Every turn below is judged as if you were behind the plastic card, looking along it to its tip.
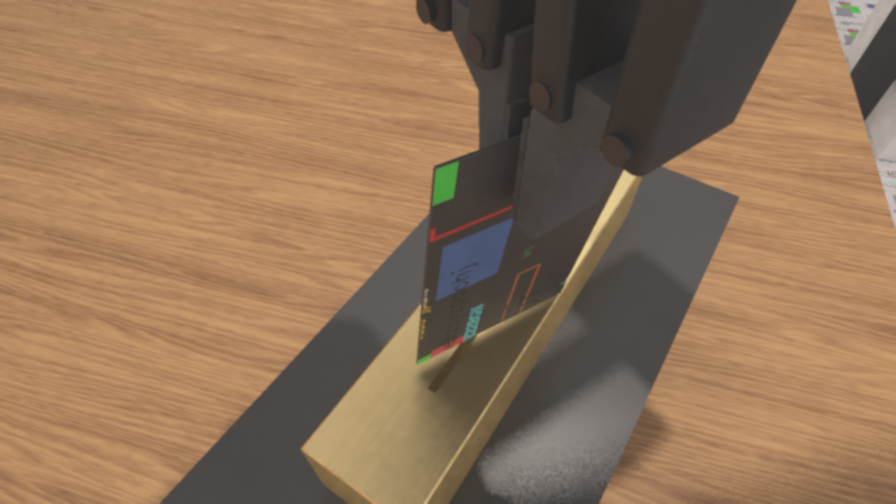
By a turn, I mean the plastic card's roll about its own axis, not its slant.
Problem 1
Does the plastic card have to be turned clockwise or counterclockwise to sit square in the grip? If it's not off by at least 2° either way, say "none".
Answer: counterclockwise
